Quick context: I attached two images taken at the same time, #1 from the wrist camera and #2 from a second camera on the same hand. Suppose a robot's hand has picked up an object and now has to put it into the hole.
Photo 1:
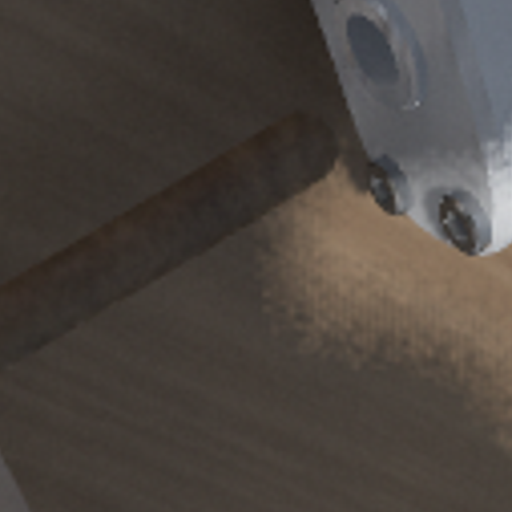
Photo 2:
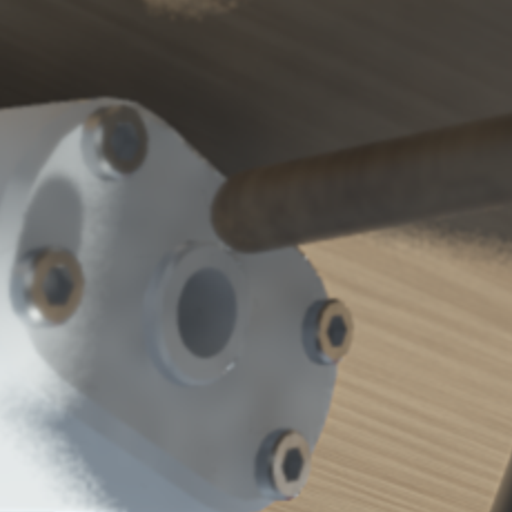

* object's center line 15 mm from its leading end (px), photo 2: (382, 185)
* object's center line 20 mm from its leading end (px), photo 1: (137, 248)
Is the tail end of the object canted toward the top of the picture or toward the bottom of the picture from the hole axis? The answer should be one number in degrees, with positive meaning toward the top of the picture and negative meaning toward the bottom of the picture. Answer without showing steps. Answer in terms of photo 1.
-2
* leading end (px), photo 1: (331, 130)
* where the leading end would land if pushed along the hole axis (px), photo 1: (366, 110)
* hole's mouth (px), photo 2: (207, 312)
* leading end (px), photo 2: (221, 217)
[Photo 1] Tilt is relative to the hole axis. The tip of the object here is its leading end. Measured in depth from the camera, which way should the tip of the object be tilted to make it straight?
Away from the camera
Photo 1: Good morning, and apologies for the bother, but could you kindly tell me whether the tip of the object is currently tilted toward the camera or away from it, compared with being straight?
Toward
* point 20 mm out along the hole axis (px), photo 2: (424, 301)
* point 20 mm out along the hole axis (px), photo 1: (170, 165)
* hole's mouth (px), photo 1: (372, 52)
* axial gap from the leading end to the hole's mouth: 4 mm
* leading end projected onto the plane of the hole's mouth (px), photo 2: (181, 220)
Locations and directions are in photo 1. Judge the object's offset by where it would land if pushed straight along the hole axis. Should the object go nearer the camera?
Yes
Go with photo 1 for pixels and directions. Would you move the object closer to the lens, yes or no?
Yes
